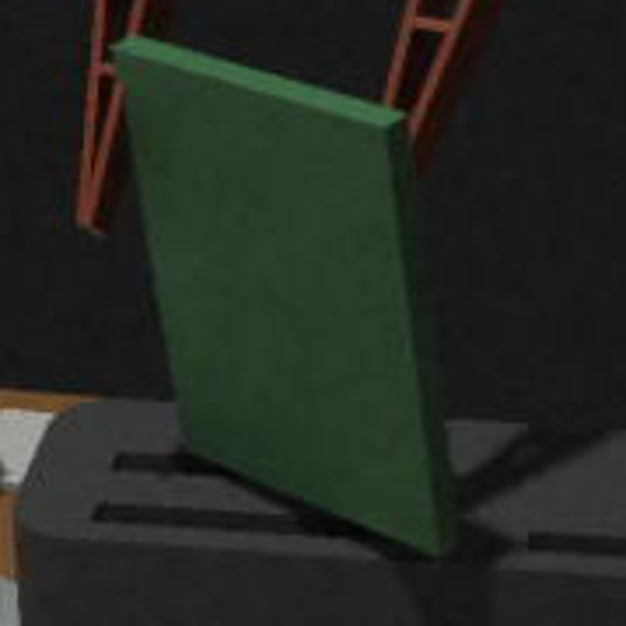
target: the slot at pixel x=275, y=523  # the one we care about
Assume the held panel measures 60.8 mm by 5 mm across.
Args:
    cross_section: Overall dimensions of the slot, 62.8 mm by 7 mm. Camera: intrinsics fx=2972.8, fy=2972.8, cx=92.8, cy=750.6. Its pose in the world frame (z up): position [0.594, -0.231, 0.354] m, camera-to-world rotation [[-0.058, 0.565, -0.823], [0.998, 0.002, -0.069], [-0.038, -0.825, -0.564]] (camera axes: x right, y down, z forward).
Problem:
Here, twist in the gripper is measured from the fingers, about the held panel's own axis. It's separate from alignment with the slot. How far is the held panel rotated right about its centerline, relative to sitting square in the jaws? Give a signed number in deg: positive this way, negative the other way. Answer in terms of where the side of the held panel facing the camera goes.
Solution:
-22
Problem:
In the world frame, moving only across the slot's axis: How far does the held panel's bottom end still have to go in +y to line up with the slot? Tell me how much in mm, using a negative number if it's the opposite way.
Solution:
-7.2
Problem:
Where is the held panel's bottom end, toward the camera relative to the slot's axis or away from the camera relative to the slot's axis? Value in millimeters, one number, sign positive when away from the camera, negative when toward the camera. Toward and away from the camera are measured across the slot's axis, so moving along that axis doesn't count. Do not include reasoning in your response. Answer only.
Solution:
0.5
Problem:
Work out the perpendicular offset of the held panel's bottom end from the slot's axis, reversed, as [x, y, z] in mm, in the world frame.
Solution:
[0.5, -7.2, 0.0]
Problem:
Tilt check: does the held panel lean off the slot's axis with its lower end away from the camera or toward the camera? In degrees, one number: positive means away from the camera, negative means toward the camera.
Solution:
3
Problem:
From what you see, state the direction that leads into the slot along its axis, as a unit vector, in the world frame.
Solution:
[0.00, 0.00, -1.00]
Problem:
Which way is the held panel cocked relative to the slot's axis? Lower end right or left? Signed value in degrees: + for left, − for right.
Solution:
-8
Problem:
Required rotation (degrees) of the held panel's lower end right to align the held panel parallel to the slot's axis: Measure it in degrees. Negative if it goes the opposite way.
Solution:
-8
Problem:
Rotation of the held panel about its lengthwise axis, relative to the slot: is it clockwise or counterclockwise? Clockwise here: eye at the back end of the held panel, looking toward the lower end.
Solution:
Clockwise
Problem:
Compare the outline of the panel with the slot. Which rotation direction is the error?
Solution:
Clockwise
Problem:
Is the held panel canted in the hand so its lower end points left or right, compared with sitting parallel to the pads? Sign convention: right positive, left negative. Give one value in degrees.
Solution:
8
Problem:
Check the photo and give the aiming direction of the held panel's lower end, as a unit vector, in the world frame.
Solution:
[-0.05, 0.13, -0.99]
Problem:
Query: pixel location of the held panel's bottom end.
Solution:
(317, 495)
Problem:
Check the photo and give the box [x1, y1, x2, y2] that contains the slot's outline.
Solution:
[90, 500, 462, 546]
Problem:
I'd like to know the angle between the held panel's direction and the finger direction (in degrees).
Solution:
43 degrees
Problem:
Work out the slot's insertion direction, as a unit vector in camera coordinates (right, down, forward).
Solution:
[0.04, 0.82, 0.56]
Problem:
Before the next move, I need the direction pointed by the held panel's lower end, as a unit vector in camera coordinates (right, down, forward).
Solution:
[0.17, 0.79, 0.59]
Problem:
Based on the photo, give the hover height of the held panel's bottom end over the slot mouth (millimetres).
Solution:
5.0 mm
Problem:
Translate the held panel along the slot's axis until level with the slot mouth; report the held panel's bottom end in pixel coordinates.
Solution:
(317, 521)
